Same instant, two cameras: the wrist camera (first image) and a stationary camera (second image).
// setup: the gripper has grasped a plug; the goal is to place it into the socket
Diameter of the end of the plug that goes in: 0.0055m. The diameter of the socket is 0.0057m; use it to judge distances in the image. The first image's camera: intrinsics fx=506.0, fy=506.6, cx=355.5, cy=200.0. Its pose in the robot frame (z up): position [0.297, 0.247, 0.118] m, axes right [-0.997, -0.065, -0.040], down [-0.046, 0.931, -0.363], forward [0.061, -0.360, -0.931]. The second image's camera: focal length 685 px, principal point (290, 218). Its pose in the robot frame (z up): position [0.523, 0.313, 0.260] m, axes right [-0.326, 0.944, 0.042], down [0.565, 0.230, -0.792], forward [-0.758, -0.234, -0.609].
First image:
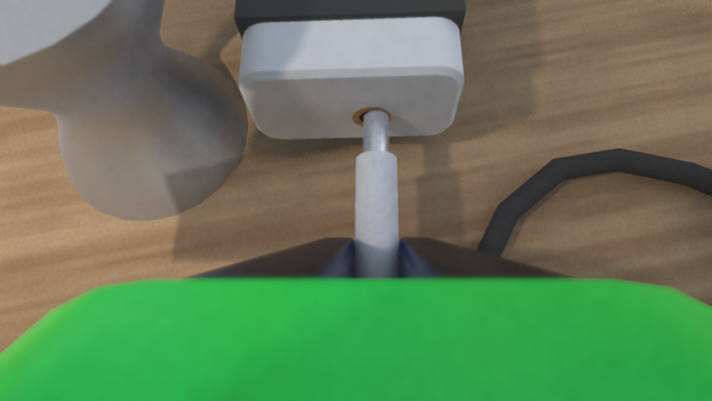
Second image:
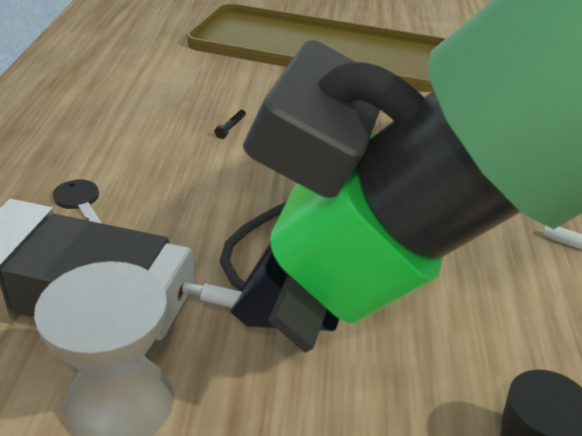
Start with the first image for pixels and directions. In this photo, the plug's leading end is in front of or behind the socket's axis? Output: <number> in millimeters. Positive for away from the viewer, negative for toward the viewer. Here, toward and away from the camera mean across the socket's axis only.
-3.0
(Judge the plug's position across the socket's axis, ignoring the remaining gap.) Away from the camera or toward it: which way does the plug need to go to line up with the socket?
away
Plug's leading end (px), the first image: (376, 114)
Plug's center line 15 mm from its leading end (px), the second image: (211, 293)
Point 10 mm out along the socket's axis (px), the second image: (199, 296)
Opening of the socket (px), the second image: (180, 292)
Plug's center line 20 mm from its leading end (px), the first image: (376, 199)
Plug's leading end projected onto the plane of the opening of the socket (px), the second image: (181, 286)
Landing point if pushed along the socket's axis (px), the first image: (375, 110)
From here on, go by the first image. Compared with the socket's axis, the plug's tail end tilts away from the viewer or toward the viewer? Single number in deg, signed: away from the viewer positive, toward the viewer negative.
0.0
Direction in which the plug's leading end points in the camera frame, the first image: [0.01, -0.93, 0.36]
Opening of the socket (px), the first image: (371, 117)
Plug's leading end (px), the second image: (183, 287)
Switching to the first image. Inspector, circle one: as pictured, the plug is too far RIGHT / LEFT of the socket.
Right
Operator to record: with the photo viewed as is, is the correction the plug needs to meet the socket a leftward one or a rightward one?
Leftward
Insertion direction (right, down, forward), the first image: [-0.01, -0.93, 0.36]
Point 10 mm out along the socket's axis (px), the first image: (372, 157)
